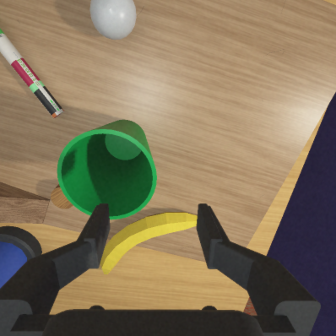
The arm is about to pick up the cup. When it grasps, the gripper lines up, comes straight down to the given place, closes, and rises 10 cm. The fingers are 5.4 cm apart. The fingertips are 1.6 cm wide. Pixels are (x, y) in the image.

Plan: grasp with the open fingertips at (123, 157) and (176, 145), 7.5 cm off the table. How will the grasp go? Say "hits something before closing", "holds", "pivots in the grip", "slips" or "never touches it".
holds
